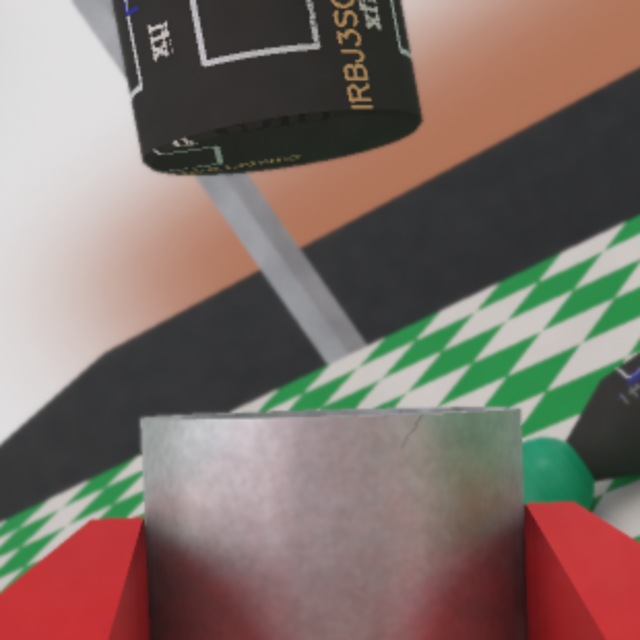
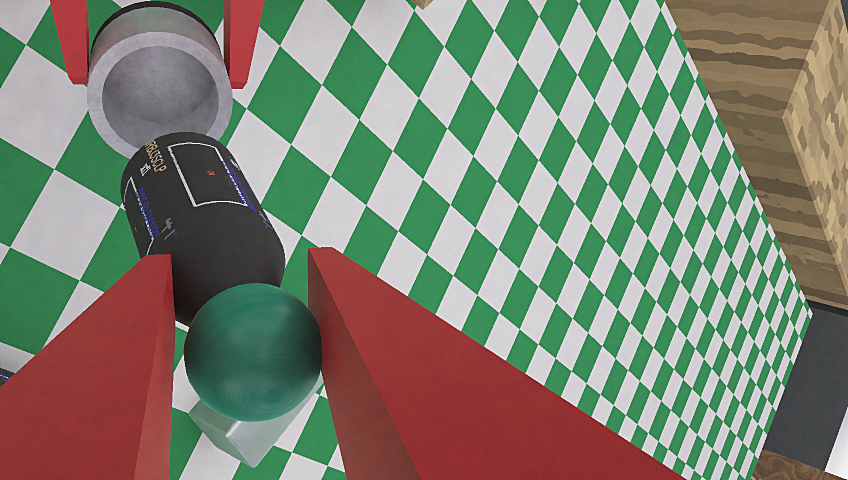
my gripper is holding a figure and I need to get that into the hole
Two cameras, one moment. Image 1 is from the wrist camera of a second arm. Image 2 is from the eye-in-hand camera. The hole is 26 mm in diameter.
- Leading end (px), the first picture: (285, 147)
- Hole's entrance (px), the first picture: (333, 412)
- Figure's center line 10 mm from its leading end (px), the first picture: (265, 36)
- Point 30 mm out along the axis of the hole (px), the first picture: (321, 61)
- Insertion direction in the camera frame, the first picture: [0.02, 1.00, 0.07]
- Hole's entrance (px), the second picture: (161, 101)
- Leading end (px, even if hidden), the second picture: (181, 184)
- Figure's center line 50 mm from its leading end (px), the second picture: (239, 318)
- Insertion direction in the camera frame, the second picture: [-0.27, -0.48, 0.84]
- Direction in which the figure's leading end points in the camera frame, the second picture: [-0.40, -0.51, 0.76]
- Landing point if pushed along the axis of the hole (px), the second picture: (175, 141)
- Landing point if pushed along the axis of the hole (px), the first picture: (295, 411)
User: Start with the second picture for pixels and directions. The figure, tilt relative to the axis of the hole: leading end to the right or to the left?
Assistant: Left
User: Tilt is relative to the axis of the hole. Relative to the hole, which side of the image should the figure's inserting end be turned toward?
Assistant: Right
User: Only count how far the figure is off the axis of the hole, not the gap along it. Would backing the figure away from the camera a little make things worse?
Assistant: Yes
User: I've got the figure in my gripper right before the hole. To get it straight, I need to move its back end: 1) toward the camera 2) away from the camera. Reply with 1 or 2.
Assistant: 1
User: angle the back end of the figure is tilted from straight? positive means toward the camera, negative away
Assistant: -4°
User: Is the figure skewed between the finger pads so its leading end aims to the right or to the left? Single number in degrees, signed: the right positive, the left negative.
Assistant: -12
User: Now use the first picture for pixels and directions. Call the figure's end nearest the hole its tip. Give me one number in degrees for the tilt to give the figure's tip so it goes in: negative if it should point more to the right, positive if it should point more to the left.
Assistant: +8°
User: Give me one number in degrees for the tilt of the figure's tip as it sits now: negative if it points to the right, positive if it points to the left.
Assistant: -8°
